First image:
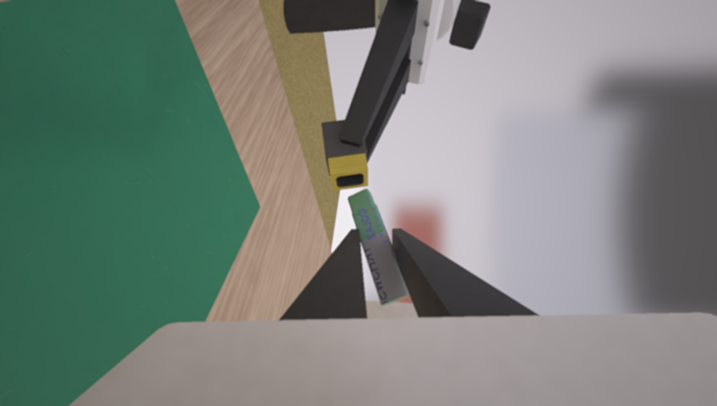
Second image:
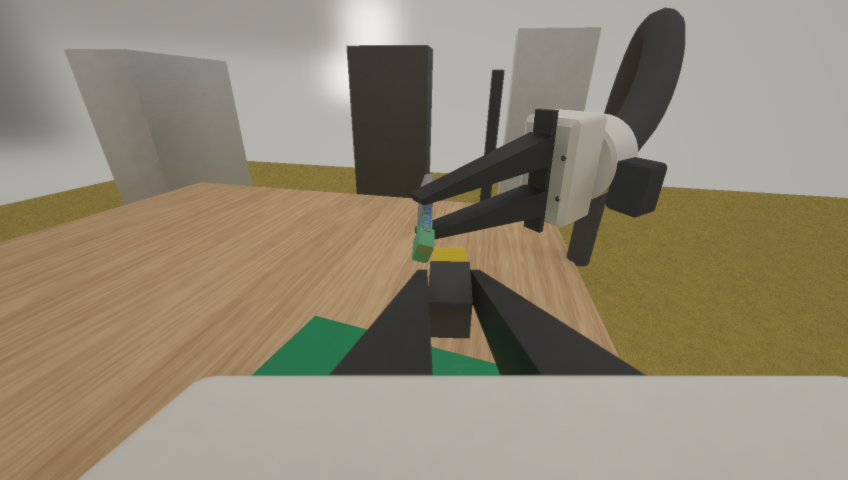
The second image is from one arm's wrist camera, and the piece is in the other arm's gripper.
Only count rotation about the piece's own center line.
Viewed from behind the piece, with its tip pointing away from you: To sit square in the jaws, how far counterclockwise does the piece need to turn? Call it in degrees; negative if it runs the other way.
-21
